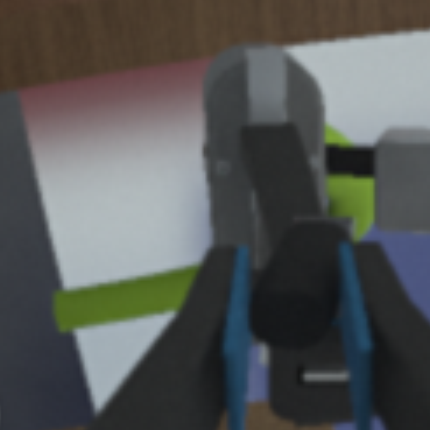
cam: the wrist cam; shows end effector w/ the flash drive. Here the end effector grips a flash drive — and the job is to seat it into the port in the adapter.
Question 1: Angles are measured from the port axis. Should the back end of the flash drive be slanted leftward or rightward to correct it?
It should be slanted rightward.
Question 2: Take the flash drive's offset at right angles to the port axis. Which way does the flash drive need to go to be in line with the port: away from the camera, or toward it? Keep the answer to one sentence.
It needs to go away from the camera.
